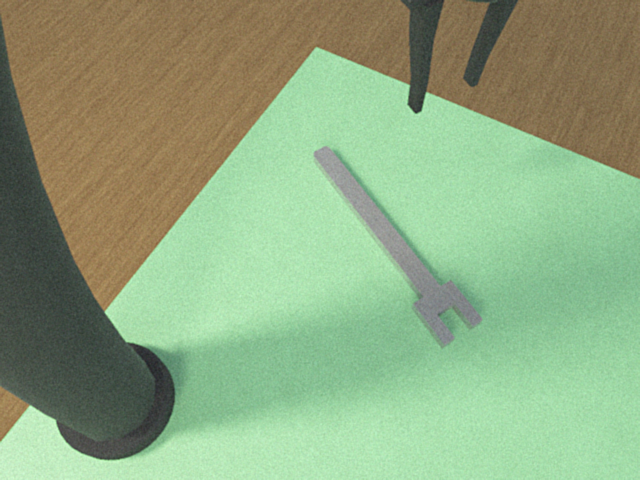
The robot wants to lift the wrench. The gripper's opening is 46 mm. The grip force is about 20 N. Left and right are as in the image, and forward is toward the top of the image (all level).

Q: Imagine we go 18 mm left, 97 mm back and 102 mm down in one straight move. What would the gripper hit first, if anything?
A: Nothing
